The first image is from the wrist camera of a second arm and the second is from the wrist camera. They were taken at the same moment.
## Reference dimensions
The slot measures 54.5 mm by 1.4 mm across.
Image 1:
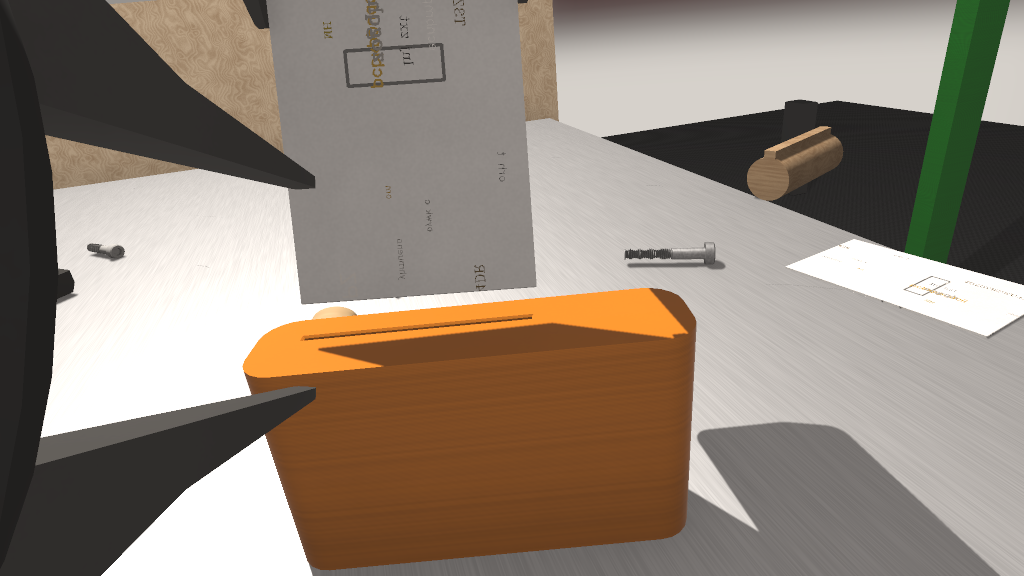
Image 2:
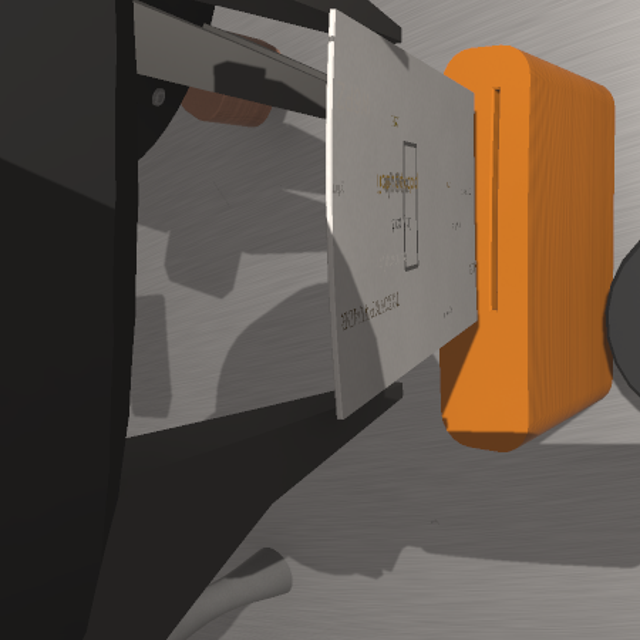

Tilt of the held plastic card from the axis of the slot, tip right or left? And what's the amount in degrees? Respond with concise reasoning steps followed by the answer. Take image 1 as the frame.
Tip at (419, 295)
50 mm back along its center line: (399, 71)
If it were straight, that would be at (379, 65)
The difference has a component of 19.7 px right
At about 4.88 px/mm, that's 19.7 / 4.88 = 4.0 mm
Its back end leans asin(4.0 / 50) = 5° that way, so its tip points left
Final answer: 5° left
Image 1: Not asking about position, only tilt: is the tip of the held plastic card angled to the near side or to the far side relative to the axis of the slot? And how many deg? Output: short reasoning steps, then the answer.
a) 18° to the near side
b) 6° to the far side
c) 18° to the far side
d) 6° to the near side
If it were straight, the held plastic card would be seen about 65° from end-on
It's seen about 83° from end-on
Its back end leans 83 - 65 = 18° to the far side, so its tip points to the near side
Final answer: a
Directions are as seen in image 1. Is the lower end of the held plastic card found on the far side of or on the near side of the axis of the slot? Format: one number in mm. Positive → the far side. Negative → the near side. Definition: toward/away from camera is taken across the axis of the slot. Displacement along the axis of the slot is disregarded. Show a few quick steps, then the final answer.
Image 1: tip at (419, 295), slot at (417, 327)
Image 2: tip at (472, 206), slot at (493, 199)
Let g be the gap along the axis, d the offset away from image 1's camera, and s the offset to the right in image 1
s ≈ 1.8 mm
In image 1 it looks 7.1 mm out along the axis: 0.89 g + 0.46 d = 7.1
In image 2 it looks 4.9 mm out along the axis: 0.49 g - 0.85 d - 0.19 s = 4.9
Solving: g = 8.6 mm, d = -1.2 mm
Final answer: -1.2
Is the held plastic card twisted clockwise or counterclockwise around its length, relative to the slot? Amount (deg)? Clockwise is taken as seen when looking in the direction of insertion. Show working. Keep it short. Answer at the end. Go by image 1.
Across its tip, its midline runs from (308, 304) to (530, 287)
Matched to the slot, that would run from (308, 303) to (530, 287)
So it's rolled about 1° counterclockwise
Final answer: 1° counterclockwise
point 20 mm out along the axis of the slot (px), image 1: (403, 249)
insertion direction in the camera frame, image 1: [0.09, 0.90, 0.42]
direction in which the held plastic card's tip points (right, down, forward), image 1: [0.07, 0.99, 0.12]
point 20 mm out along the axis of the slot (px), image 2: (449, 197)
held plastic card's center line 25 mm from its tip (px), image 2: (446, 208)
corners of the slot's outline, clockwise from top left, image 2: (493, 93), (498, 92), (495, 306), (490, 306)
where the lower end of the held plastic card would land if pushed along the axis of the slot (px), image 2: (490, 207)
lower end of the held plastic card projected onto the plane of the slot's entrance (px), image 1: (425, 328)
